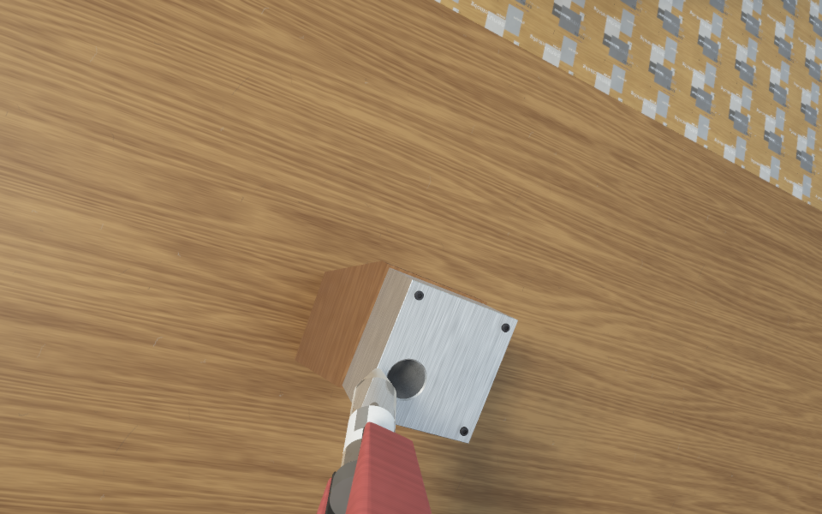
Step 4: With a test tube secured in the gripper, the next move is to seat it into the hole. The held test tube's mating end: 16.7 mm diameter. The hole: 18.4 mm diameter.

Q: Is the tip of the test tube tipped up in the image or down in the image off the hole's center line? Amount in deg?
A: 14 degrees up
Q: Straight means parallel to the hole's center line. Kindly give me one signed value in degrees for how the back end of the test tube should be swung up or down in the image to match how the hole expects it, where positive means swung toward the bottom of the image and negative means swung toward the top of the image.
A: -14°
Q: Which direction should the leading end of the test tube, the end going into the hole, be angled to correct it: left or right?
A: left
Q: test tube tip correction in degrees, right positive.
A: -19
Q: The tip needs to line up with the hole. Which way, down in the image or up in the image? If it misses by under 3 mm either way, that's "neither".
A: Down
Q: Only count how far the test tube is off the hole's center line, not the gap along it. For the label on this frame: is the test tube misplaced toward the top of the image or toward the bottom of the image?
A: Top
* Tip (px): [377, 372]
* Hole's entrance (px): [406, 379]
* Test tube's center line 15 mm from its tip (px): [375, 395]
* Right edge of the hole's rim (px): [425, 377]
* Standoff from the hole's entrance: 11.6 mm
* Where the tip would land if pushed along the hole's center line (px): [370, 363]
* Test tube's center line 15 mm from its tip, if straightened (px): [387, 386]
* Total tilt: 23 degrees
